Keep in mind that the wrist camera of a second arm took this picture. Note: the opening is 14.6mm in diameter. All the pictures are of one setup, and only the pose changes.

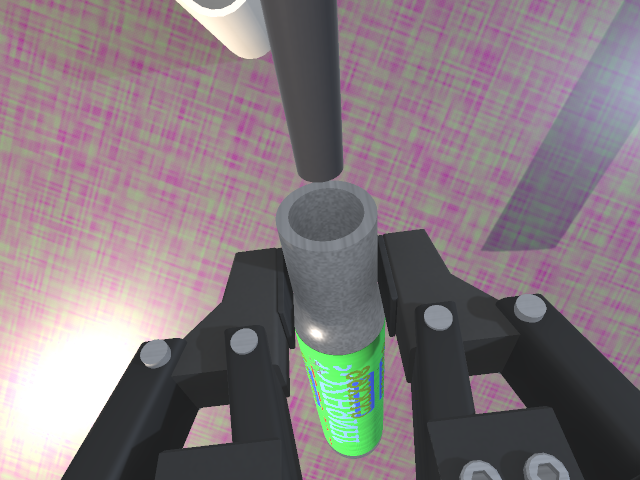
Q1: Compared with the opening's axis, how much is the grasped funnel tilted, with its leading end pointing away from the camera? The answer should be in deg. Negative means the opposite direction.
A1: 0
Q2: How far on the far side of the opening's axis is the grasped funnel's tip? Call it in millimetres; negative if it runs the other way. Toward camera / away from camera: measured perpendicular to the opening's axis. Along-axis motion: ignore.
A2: 0.0
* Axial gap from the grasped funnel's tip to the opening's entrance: 10.8 mm

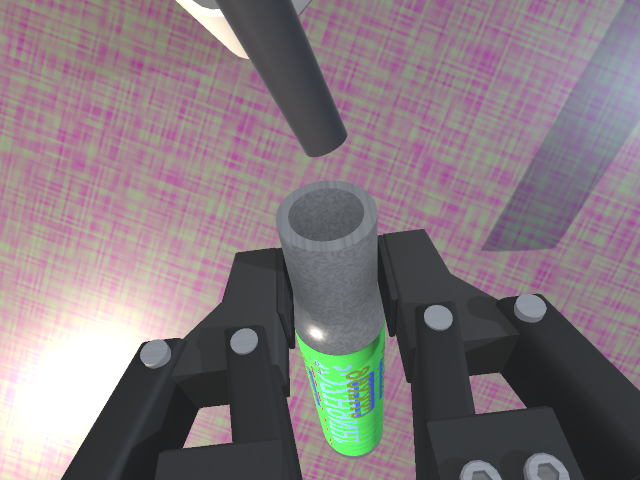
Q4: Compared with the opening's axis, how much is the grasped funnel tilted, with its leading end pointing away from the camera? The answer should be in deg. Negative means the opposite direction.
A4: -7
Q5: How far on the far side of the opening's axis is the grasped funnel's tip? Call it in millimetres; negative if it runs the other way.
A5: 3.6
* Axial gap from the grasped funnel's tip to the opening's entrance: 13.2 mm

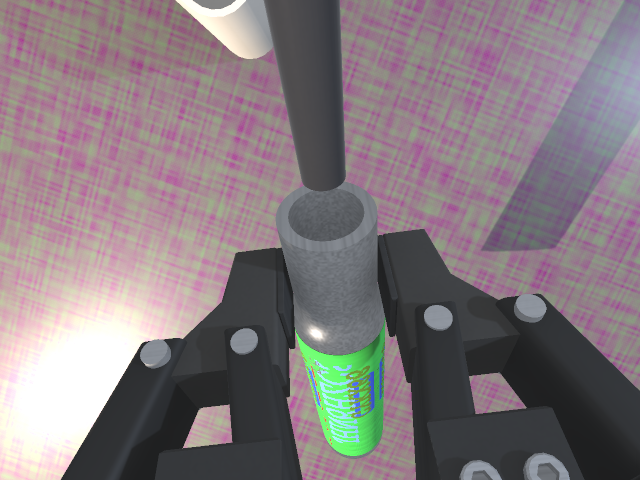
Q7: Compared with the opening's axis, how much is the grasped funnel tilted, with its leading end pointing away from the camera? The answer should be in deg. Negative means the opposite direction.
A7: 0
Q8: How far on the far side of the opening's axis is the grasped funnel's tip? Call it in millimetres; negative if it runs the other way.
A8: 1.5
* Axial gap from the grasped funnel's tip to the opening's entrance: 7.6 mm

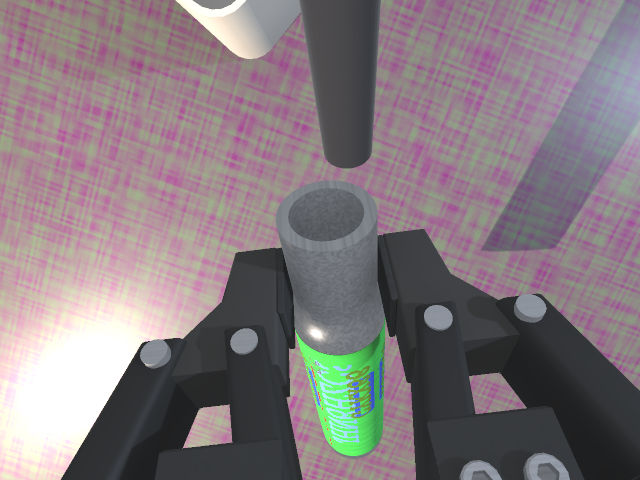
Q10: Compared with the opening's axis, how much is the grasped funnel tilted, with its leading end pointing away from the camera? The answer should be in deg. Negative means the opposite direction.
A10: 10
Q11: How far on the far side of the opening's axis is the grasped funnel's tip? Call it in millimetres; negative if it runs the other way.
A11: 0.4
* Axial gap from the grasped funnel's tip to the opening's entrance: 13.5 mm

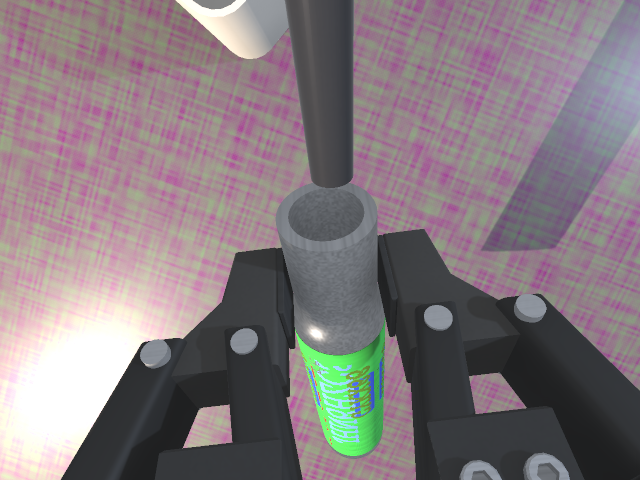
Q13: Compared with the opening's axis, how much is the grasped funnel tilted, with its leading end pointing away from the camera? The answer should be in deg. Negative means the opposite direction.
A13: -5
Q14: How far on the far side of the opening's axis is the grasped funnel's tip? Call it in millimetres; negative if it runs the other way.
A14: 4.7
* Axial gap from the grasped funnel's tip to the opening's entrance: 5.0 mm

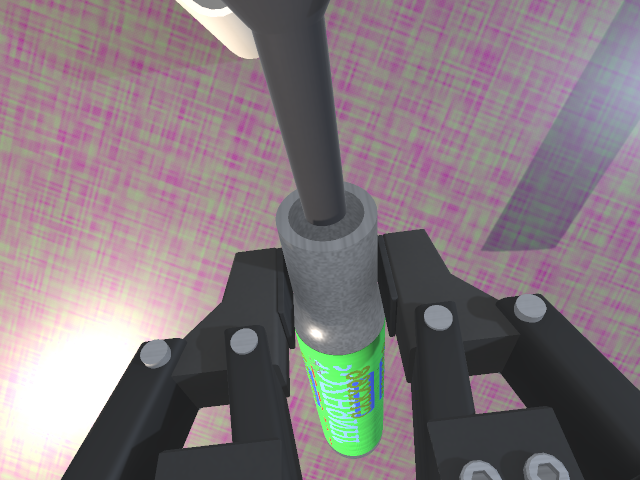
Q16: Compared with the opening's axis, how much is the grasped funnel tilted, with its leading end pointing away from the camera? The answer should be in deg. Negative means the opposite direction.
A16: -4
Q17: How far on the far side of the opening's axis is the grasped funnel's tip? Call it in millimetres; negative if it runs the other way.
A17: -0.2
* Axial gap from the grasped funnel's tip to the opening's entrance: 0.5 mm

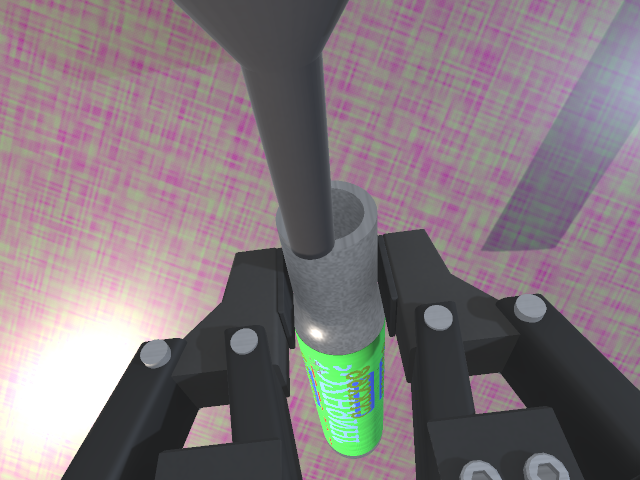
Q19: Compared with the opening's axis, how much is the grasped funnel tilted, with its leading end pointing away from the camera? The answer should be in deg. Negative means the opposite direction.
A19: 0
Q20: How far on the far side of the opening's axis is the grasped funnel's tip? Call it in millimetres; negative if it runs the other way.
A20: -7.2
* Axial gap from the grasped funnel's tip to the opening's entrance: 0.2 mm

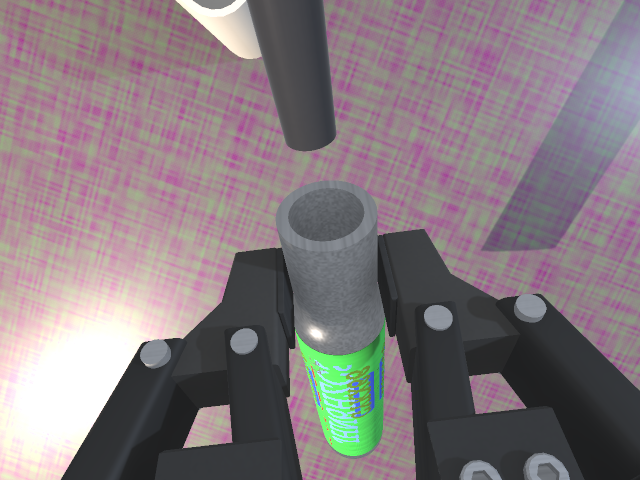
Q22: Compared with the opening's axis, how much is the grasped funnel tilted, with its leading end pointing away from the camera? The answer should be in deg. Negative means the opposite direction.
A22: -1
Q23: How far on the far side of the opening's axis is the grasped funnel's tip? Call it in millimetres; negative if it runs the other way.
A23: -2.1
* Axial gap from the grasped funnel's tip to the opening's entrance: 18.7 mm
